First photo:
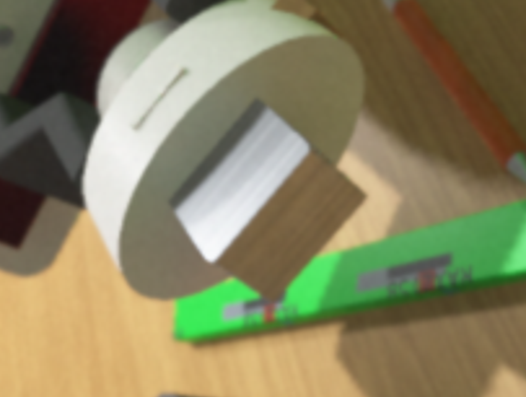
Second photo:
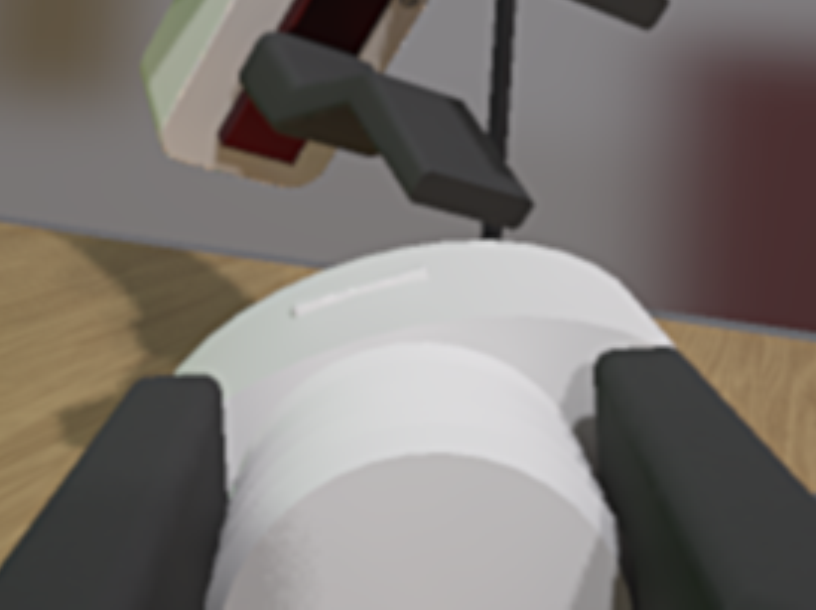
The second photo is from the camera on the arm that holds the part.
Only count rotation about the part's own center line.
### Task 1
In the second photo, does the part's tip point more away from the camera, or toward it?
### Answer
away

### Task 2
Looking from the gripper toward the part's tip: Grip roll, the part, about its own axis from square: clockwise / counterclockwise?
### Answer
counterclockwise
